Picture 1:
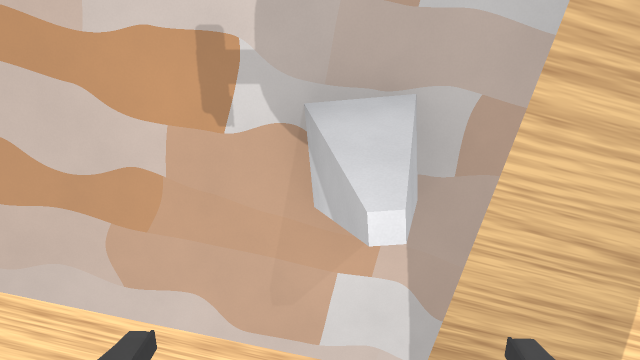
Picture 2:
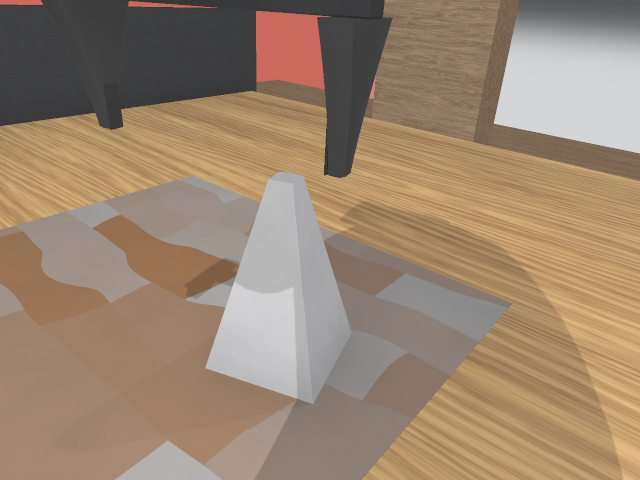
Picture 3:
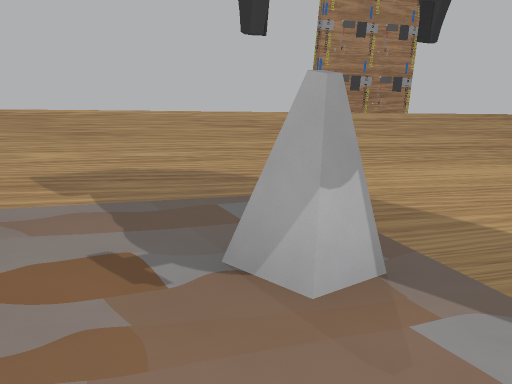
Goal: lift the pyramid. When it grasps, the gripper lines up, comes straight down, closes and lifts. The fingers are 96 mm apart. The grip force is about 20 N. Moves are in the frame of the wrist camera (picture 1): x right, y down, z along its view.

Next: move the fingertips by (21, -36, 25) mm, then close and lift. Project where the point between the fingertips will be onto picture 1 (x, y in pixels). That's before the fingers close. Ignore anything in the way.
(389, 205)

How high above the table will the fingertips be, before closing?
74 mm

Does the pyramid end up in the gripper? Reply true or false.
true
